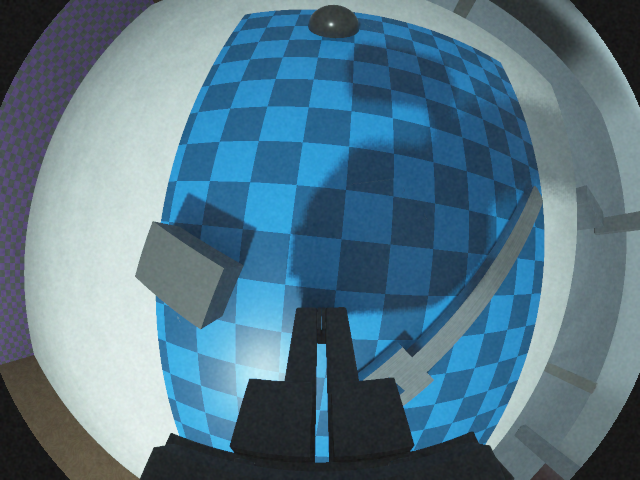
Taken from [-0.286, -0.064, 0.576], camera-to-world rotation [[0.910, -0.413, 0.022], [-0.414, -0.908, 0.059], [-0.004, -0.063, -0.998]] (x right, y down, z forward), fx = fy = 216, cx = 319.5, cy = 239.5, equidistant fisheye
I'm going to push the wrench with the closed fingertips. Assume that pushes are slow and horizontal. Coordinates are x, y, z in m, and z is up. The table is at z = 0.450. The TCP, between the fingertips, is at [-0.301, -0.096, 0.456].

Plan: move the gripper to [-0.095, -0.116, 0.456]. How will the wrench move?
It slides, and turns clockwise by about 10° (seen from above).
